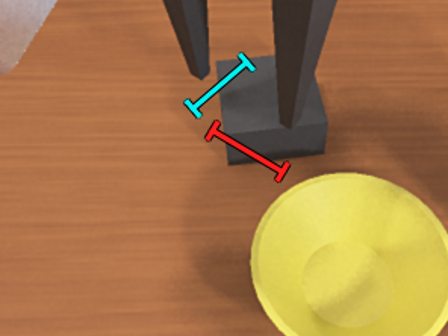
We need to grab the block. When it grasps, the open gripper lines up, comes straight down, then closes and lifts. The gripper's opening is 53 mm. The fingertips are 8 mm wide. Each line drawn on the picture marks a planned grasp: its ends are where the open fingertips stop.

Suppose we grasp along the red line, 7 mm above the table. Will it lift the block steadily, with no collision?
No.
